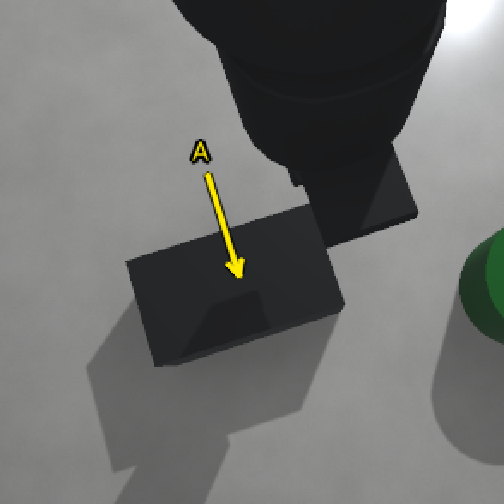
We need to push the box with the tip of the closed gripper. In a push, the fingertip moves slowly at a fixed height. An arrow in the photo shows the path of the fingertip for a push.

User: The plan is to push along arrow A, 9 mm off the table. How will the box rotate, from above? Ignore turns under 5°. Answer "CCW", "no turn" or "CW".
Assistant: no turn

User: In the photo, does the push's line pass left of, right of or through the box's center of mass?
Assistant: Through it

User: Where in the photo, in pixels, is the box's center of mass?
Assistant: (240, 288)

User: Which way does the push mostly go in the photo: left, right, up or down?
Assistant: down

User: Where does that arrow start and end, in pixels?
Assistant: From (207, 175) to (239, 275)
